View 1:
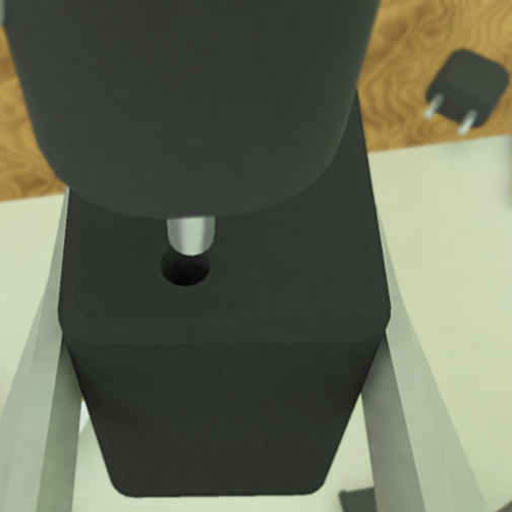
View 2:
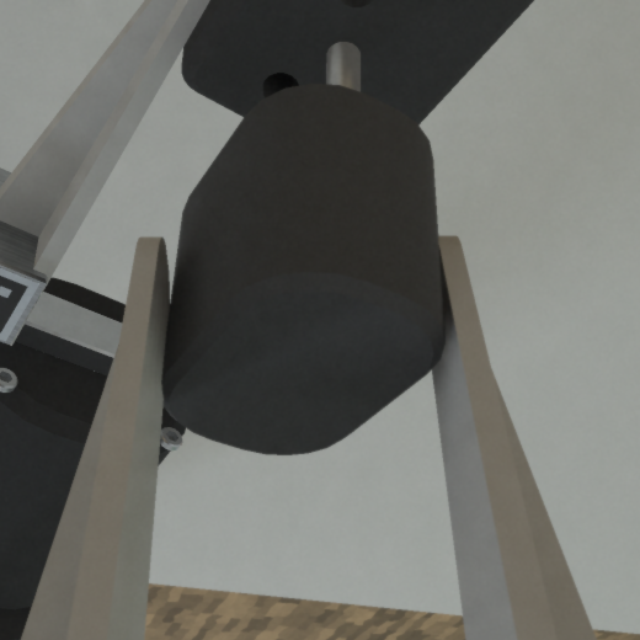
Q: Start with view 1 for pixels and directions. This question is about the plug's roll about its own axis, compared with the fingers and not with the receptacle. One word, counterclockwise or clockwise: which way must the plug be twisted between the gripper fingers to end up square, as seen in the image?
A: counterclockwise

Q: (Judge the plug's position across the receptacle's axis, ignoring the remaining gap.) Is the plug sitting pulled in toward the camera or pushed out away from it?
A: Pulled in toward the camera, 3.3 mm.

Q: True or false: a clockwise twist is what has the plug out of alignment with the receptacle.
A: False

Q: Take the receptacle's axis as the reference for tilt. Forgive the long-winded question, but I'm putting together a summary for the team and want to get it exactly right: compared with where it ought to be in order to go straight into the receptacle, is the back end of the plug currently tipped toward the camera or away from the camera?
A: Toward

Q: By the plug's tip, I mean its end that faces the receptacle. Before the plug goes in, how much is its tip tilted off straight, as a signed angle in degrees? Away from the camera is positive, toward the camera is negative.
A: +6°

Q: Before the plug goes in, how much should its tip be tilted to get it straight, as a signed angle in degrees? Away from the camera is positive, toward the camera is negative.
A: -6°
